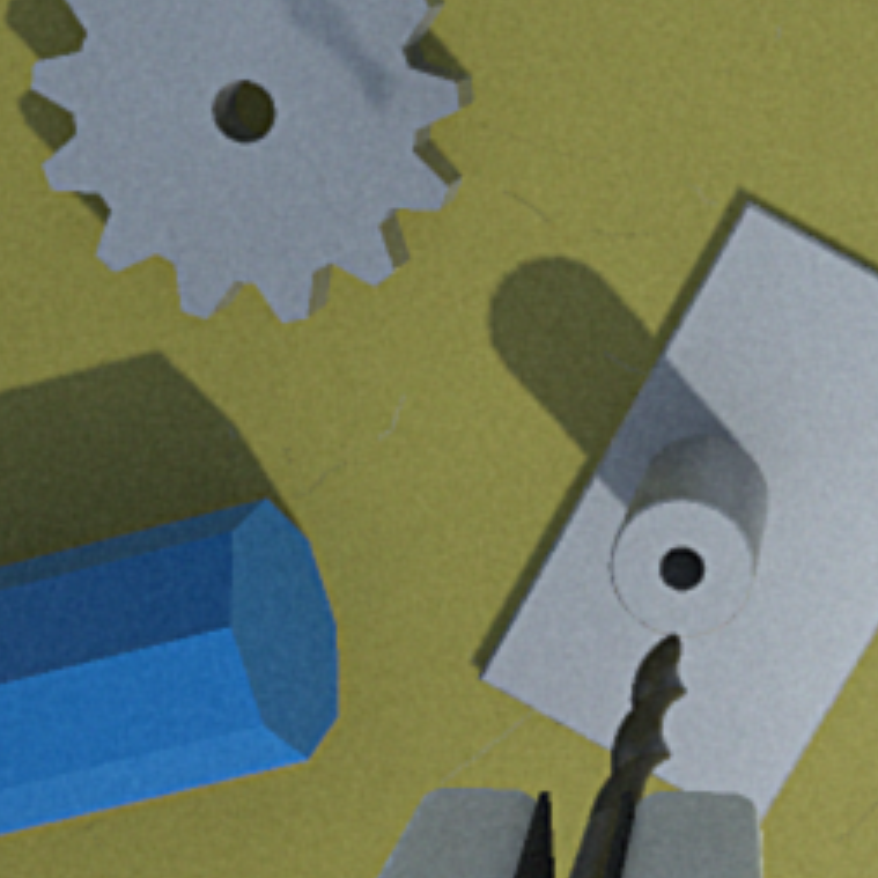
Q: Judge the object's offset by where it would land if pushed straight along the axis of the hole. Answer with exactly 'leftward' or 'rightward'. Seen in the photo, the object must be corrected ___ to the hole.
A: leftward
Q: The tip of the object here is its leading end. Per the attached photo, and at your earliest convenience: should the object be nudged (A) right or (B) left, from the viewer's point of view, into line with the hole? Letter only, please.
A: B
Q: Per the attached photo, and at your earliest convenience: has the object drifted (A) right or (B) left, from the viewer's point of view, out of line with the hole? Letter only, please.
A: A
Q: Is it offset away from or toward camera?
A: Toward
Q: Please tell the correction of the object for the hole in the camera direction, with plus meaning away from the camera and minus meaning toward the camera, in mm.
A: +5 mm
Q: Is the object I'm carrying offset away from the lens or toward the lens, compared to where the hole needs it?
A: It's offset toward the lens.
